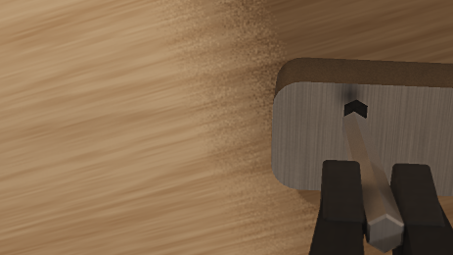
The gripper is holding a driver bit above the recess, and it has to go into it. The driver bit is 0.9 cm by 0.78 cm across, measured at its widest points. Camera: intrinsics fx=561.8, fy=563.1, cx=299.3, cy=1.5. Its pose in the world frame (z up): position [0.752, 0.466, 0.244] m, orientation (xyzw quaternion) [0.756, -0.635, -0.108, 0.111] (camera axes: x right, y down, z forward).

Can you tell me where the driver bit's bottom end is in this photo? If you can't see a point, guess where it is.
(353, 123)
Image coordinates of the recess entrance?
(355, 111)
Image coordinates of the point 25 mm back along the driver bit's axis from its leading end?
(360, 149)
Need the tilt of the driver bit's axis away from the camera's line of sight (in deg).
18°
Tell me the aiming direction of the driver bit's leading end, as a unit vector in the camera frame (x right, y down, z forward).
[0.00, -0.10, 1.00]
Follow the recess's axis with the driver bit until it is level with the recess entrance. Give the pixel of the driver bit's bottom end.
(351, 110)
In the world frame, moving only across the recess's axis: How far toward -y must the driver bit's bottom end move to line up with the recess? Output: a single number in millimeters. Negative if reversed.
1
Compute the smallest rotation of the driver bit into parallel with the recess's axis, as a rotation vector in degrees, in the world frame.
[1, -12, 0]
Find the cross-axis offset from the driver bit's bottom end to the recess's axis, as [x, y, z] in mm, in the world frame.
[0.0, -1.5, 0.0]
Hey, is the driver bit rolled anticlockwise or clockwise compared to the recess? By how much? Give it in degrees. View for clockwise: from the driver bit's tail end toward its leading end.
0°
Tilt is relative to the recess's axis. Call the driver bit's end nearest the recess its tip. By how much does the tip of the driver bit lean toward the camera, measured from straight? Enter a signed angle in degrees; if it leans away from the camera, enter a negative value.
-12°
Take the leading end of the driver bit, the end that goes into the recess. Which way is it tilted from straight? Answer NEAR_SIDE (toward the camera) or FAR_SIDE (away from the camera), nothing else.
FAR_SIDE
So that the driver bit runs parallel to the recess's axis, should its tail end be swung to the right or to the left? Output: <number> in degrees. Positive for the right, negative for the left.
-3
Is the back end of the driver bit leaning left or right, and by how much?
Right, 3°
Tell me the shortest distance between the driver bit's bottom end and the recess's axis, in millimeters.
1 mm
